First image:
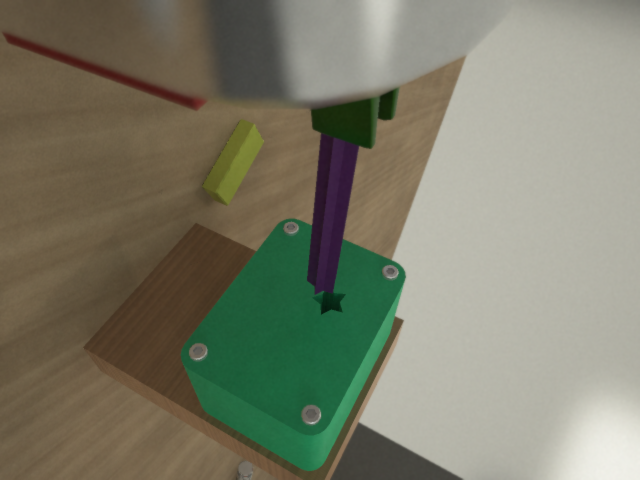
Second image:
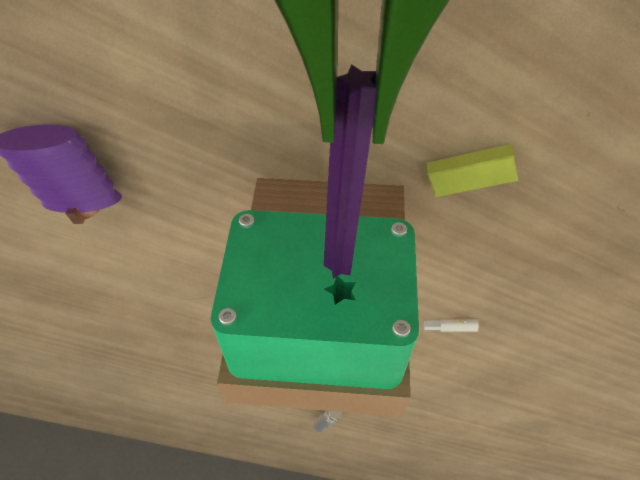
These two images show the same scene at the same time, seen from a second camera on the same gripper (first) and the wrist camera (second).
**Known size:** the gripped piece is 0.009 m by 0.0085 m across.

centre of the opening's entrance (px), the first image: (329, 300)
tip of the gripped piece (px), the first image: (321, 284)
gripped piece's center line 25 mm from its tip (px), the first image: (329, 232)
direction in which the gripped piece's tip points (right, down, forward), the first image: [-0.06, 0.61, 0.79]
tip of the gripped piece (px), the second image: (338, 267)
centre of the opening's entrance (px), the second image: (341, 290)
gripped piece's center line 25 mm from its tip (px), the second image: (343, 220)
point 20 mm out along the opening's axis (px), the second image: (343, 255)
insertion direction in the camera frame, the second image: [0.01, 0.59, 0.81]
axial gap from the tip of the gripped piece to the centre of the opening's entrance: 0.97 cm
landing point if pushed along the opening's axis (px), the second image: (337, 283)
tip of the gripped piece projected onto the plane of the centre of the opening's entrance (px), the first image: (321, 300)
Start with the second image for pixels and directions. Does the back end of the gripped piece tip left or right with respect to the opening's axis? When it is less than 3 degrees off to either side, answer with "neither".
neither
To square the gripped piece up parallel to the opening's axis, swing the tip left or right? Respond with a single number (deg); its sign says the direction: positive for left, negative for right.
-1
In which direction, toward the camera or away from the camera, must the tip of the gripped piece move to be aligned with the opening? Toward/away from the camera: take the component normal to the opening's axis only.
toward
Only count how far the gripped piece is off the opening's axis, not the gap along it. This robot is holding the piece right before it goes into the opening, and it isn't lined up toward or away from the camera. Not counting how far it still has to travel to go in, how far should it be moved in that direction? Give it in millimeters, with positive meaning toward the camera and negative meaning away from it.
+2.4 mm
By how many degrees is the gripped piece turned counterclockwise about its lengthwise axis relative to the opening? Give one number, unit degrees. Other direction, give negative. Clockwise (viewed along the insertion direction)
0
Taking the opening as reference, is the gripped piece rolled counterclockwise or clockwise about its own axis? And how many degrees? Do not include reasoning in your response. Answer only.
0 degrees
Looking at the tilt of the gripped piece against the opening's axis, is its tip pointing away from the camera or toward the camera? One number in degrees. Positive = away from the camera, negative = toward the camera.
2
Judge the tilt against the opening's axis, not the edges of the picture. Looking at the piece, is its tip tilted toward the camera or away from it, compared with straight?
away
